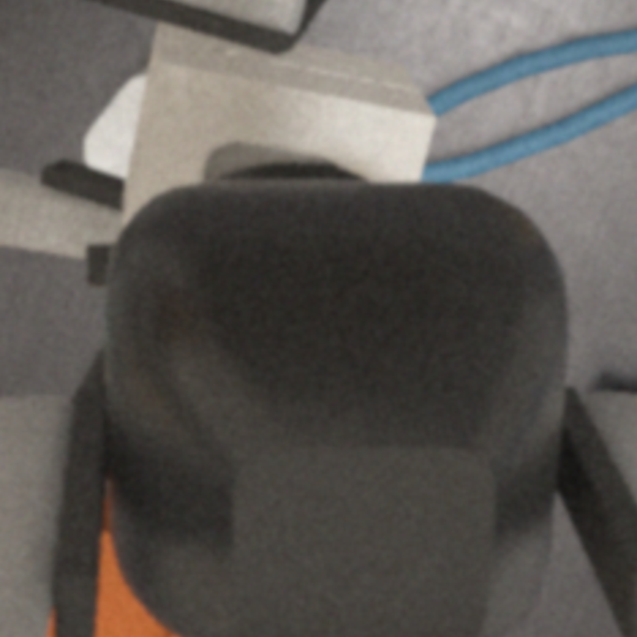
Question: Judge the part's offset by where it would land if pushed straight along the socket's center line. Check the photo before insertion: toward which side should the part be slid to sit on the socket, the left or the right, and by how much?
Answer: The left, 1 mm
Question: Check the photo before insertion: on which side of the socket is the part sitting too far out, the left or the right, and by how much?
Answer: The right, 1 mm
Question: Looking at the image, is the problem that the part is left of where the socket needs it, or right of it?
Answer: It's right of it.
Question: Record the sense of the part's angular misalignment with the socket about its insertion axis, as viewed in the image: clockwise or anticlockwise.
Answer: anticlockwise
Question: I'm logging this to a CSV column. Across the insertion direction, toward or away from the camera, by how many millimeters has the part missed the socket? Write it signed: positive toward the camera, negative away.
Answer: 2
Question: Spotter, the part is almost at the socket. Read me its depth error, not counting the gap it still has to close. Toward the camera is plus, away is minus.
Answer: +2 mm
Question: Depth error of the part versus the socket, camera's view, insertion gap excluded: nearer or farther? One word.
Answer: nearer
